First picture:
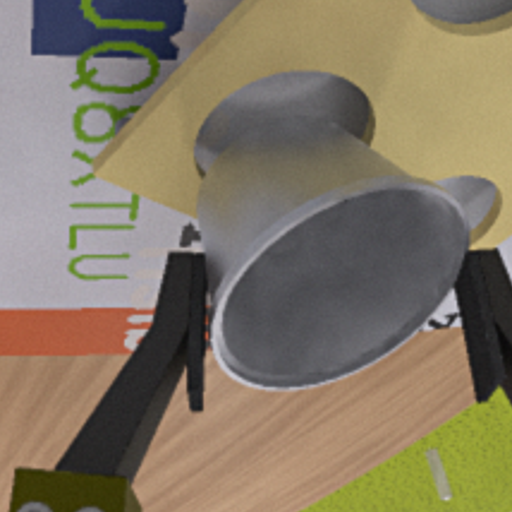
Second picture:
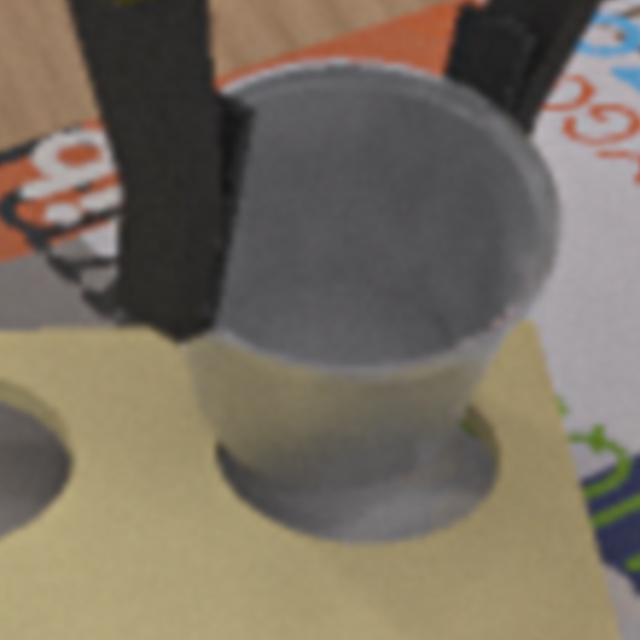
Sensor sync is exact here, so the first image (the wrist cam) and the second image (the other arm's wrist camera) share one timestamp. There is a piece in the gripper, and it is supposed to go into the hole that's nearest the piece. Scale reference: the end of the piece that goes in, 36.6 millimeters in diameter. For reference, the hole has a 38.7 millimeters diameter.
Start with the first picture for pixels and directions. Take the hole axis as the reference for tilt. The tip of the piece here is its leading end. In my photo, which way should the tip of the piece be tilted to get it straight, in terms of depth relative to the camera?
Toward the camera
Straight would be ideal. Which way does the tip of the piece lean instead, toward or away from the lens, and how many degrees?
Away from the lens, 6°
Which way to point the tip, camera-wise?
Toward the camera.
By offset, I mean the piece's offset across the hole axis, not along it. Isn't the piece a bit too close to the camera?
No
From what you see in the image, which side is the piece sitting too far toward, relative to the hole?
The left
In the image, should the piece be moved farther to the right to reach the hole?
Yes
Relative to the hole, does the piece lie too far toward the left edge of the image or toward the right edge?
It lies too far toward the left edge.
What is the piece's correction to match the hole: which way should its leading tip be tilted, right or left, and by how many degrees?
Right, 11 degrees
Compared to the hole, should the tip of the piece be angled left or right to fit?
Right.
